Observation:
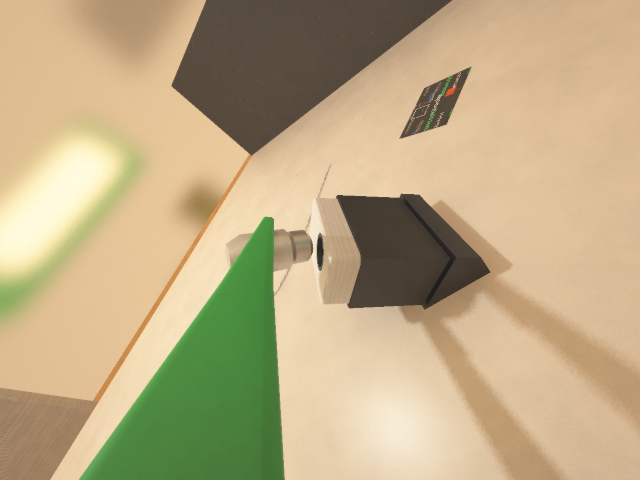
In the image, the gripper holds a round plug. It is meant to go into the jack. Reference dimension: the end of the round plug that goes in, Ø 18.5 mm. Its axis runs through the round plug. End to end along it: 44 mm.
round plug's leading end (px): (308, 244)
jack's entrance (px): (319, 251)
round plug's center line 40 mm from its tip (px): (236, 257)
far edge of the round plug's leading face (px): (304, 245)
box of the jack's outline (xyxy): [317, 236, 322, 267]
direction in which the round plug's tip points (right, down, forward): [0.88, -0.14, 0.45]
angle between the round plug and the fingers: 66°
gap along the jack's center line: 8 mm
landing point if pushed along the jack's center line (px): (321, 244)
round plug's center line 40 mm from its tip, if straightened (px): (235, 244)

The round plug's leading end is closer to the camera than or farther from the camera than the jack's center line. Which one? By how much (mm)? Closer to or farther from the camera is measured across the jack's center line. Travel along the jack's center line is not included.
Hard to tell from this view: somewhere between 14 mm closer and 1 mm closer. A closer look or another angle would help.

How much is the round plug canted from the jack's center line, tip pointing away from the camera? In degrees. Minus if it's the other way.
+16

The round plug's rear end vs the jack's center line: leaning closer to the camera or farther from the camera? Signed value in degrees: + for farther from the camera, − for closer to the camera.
-16
